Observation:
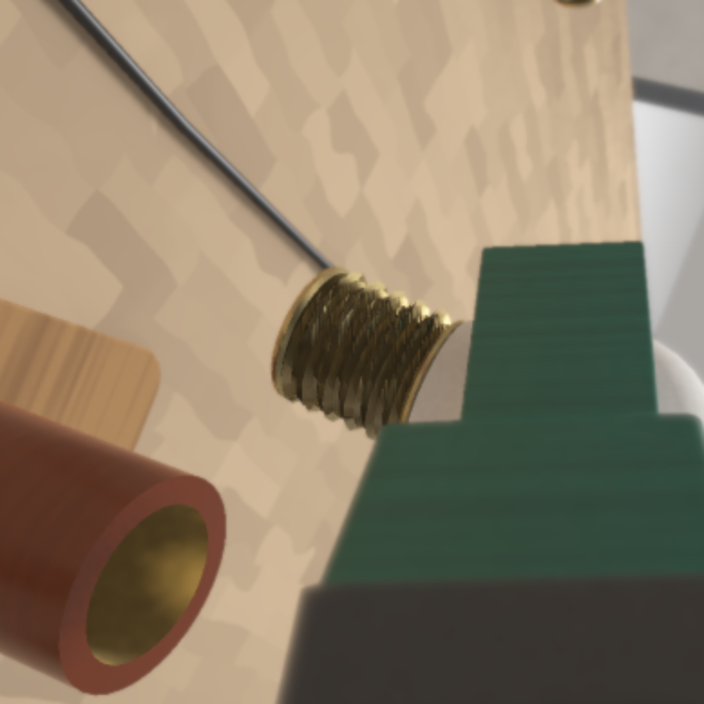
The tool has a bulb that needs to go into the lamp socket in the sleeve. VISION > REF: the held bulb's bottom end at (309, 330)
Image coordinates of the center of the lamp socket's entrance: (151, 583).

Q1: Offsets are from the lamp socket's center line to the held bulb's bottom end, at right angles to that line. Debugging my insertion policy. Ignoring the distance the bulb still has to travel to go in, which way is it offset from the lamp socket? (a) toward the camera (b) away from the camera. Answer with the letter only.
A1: b

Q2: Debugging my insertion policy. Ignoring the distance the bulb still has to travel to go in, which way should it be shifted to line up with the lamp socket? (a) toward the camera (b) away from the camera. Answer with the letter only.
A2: a

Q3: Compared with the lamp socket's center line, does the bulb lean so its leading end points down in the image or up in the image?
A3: Up

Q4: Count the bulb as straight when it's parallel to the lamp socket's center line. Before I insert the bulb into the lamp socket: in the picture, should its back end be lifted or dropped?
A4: Lifted

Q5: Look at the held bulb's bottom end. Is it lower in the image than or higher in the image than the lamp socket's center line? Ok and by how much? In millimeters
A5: 31 mm higher

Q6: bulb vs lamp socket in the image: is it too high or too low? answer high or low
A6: high

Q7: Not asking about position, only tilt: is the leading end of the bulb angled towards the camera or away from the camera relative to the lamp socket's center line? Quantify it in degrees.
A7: 8 deg towards

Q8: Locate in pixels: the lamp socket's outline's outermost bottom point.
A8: (115, 664)

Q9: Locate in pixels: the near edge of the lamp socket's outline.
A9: (98, 578)

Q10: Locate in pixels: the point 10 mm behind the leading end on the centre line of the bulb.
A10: (386, 365)

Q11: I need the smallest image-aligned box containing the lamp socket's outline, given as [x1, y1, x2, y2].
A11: [86, 504, 207, 664]

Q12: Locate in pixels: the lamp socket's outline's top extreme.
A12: (186, 504)

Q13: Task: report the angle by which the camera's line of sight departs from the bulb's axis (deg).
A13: 68

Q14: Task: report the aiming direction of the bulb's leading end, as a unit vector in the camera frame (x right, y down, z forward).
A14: [-0.91, -0.40, 0.12]

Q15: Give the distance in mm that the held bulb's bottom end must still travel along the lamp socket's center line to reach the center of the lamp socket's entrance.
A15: 3 mm

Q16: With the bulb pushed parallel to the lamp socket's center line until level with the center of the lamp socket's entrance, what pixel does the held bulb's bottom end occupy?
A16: (289, 323)

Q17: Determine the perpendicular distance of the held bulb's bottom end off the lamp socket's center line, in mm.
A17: 32
